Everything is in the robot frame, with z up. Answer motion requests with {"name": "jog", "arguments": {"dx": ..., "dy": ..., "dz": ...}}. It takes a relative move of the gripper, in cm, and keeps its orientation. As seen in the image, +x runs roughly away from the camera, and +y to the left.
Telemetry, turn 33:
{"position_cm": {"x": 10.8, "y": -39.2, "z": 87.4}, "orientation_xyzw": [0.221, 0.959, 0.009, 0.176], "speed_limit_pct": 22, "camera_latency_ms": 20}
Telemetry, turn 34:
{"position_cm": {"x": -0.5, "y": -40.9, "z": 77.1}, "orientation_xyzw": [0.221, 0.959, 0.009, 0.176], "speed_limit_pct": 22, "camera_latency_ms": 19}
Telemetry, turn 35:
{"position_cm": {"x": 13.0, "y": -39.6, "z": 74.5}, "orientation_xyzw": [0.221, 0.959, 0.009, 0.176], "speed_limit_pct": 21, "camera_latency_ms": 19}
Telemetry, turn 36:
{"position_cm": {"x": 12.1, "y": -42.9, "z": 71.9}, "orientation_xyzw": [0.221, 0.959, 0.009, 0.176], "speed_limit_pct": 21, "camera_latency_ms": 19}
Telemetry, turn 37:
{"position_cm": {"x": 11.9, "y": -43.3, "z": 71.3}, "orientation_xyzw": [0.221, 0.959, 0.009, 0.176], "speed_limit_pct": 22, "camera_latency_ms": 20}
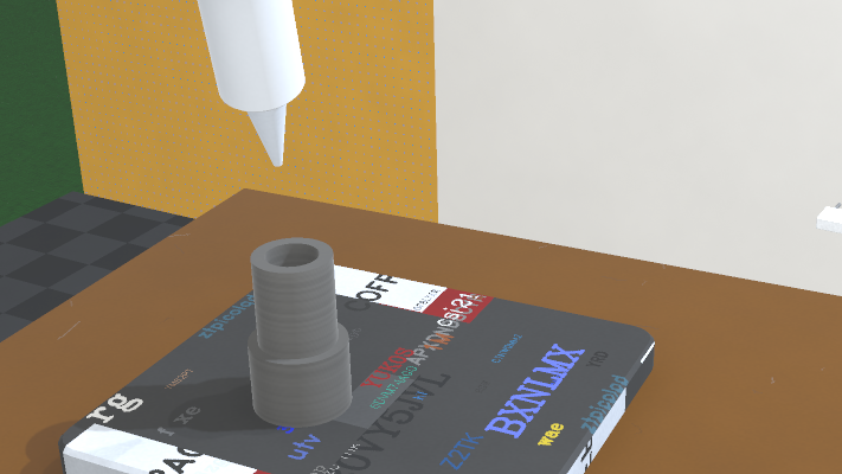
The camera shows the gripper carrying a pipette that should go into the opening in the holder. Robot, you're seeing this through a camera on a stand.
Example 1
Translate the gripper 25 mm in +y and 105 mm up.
{"name": "jog", "arguments": {"dx": 0.0, "dy": 2.5, "dz": 10.5}}
